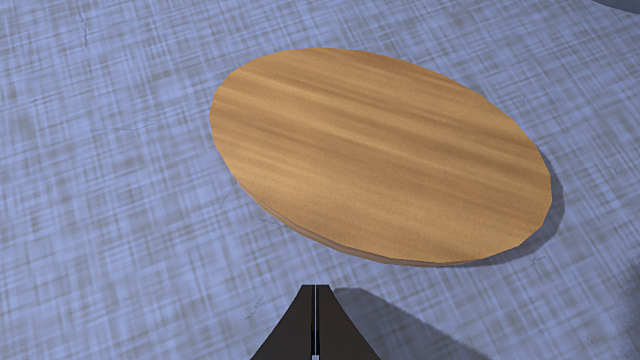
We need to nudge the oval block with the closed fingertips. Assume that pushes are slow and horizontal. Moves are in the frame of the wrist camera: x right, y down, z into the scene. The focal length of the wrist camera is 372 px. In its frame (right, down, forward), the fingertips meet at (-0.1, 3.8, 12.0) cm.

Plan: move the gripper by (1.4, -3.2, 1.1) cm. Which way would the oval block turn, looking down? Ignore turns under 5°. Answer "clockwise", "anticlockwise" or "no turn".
no turn

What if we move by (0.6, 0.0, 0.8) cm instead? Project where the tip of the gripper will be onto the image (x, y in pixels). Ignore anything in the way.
(331, 289)
